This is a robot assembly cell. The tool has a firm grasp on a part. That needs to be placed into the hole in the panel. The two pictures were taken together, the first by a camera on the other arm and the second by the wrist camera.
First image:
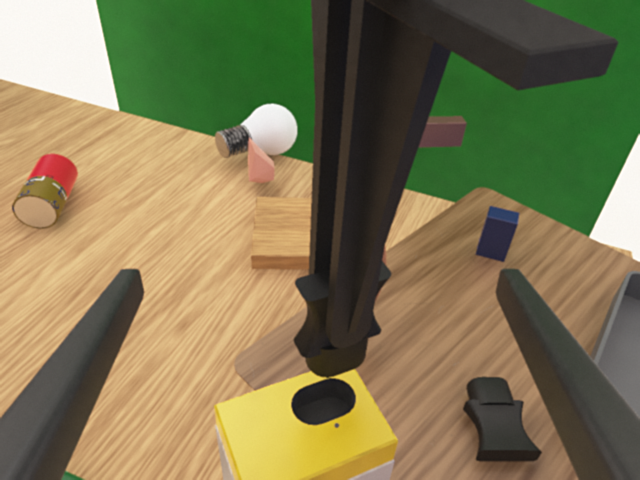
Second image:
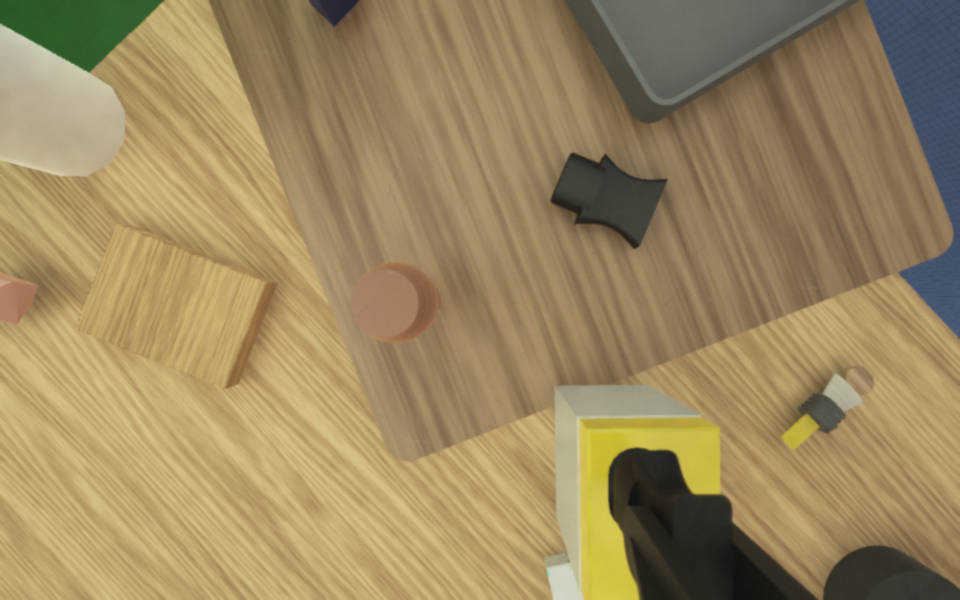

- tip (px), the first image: (335, 358)
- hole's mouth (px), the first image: (323, 400)
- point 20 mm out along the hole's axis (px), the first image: (326, 371)
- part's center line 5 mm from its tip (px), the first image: (336, 350)
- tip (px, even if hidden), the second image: (640, 493)
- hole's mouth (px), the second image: (637, 489)
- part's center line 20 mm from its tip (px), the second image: (663, 523)
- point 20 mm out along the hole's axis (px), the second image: (657, 515)
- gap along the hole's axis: 19.5 mm
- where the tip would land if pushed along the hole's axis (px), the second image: (622, 470)
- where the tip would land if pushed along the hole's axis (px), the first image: (332, 386)
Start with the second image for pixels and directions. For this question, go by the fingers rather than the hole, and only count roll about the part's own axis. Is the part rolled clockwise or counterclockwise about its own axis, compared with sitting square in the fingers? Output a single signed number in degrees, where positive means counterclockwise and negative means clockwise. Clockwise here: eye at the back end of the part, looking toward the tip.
0
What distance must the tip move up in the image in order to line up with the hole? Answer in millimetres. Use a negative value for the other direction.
-6.2
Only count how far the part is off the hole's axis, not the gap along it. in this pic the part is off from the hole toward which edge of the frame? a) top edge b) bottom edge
a
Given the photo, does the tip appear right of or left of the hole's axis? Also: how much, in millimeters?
4.8 mm left
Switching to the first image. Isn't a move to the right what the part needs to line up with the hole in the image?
No
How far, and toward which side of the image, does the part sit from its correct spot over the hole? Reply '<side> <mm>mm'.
right 3.1mm
